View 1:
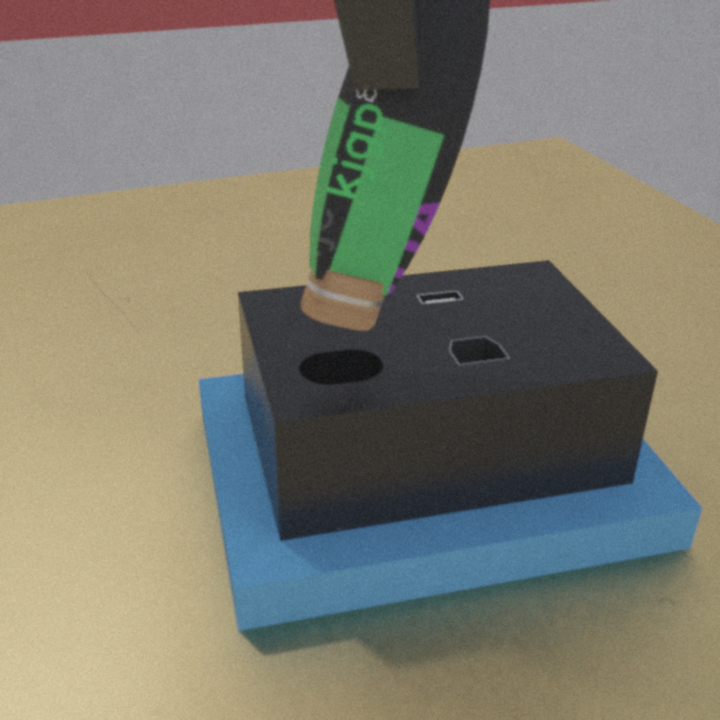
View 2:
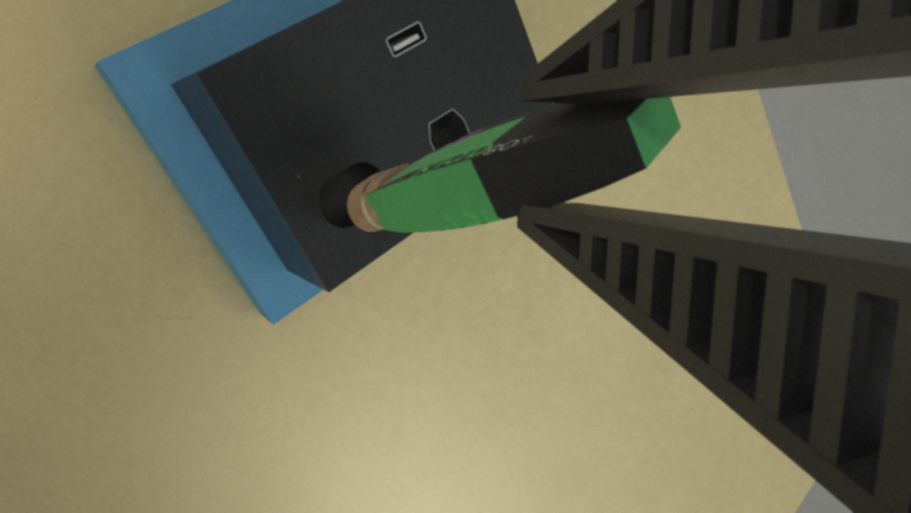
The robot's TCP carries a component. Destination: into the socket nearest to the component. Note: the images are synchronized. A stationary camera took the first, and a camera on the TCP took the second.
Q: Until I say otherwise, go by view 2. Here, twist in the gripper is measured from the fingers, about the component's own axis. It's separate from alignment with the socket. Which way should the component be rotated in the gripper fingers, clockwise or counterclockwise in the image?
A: Clockwise

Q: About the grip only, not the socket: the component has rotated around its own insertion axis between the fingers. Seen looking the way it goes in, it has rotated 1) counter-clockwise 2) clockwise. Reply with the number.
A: 1

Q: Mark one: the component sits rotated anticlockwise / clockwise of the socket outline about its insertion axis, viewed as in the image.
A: clockwise

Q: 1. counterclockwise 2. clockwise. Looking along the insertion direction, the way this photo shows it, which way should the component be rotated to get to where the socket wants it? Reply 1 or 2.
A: 1

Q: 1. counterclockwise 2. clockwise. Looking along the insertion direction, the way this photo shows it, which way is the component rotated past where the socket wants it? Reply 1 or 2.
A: 2

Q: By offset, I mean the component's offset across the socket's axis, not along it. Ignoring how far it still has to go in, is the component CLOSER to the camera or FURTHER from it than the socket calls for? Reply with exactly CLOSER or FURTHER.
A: CLOSER

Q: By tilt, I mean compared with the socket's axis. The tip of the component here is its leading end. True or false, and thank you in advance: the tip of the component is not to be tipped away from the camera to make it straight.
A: False

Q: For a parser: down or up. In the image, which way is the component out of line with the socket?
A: down

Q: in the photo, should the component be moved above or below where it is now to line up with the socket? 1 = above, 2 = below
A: 1

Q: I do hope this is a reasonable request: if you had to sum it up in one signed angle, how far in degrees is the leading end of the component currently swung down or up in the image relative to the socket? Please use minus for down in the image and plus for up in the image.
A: -17°

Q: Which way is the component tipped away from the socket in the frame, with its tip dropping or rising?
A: dropping
